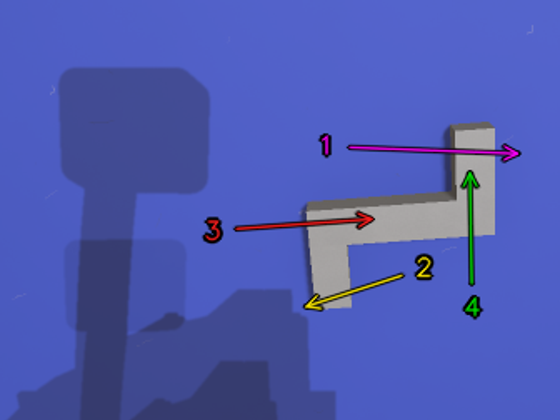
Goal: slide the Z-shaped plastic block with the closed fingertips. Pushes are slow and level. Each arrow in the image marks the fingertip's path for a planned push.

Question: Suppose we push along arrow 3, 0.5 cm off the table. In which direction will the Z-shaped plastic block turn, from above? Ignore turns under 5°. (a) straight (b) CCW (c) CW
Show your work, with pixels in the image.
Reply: The push goes from [236, 228] to [371, 219].
In the image, it goes mostly right.
The center of mass is at [399, 217].
The push's line passes through the center of mass.
Pushing right, through the center of mass, slides it with almost no turn.
Answer: a
